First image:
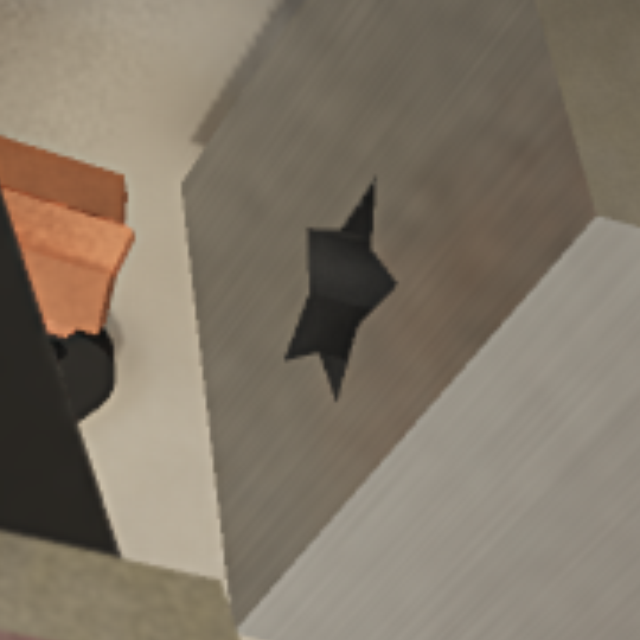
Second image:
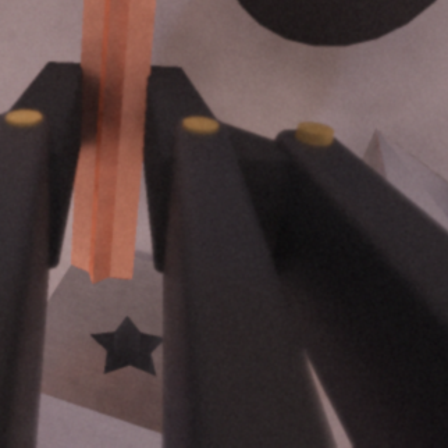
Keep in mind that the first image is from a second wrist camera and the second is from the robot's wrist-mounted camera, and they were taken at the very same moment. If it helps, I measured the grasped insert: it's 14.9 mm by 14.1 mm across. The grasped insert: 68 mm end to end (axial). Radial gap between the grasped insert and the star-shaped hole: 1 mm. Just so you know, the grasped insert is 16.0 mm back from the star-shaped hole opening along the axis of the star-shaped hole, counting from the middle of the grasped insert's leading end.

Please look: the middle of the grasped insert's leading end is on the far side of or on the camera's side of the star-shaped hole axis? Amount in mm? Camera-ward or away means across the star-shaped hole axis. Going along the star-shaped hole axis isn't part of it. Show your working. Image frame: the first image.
The first image: tip at [108, 266], star-shaped hole at [339, 290]
The second image: tip at [104, 268], star-shaped hole at [128, 346]
Let g be the gap along the axis, d the offset away from the first image's camera, and s the offset downward in the first image
s ≈ 2.9 mm
In the first image it looks 18.4 mm out along the axis: 0.9 g + 0.43 d = 18.4
In the second image it looks -7.5 mm across the axis (right is positive): -0.56 d - 0.83 s = -7.5
Solving: g = 16.1 mm, d = 9.1 mm
Answer: far side, 9.1 mm
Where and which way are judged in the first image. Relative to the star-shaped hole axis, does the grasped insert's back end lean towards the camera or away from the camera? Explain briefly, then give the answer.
If it were straight, the grasped insert would be seen about 70° from end-on
It's seen about 75° from end-on
Its back end leans 75 - 70 = 5° away from the camera, so its tip points towards the camera
Answer: away
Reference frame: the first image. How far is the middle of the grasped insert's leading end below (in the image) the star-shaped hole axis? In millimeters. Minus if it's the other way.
+2.9
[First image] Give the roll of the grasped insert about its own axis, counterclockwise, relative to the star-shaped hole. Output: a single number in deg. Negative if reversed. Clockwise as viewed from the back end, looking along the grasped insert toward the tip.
+17
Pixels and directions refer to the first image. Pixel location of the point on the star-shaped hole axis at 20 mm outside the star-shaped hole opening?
[109, 229]
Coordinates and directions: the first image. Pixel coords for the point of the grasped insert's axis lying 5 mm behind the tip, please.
[52, 248]
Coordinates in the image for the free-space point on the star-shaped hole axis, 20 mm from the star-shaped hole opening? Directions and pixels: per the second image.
[135, 275]
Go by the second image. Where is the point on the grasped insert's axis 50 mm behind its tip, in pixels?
[118, 54]
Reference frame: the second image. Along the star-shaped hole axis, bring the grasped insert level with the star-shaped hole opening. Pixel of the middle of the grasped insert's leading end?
[100, 323]
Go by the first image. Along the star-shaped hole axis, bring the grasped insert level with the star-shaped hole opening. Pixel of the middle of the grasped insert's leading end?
[284, 311]
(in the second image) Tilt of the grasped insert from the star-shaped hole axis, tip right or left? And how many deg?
0 deg
